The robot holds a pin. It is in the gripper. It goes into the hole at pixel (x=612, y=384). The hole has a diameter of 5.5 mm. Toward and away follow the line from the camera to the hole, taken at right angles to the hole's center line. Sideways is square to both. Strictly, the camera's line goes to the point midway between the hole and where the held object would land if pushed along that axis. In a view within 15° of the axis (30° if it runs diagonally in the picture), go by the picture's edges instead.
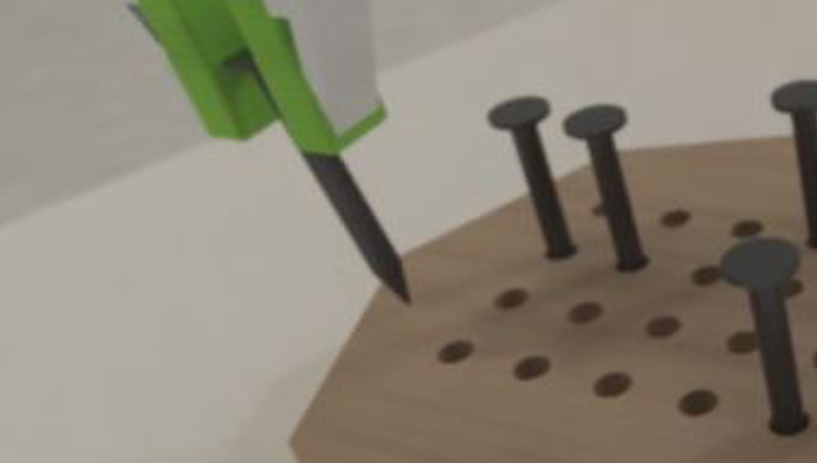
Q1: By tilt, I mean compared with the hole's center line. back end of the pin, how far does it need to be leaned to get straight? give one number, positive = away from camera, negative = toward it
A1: -7°

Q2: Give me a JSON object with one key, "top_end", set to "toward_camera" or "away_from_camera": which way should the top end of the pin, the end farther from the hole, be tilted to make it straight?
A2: {"top_end": "toward_camera"}

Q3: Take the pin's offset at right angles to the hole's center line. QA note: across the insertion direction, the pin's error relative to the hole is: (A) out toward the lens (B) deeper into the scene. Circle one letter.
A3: B

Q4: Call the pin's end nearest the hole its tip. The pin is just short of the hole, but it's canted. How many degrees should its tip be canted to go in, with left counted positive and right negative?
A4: +8°

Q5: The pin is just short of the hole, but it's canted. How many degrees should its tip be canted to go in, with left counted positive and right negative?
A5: +8°

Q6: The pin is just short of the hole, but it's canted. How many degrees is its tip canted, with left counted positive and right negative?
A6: -8°

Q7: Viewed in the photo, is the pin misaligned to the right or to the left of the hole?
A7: Left

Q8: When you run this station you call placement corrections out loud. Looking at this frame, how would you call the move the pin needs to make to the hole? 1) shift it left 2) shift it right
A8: 2

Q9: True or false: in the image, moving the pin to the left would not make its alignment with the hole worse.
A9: False
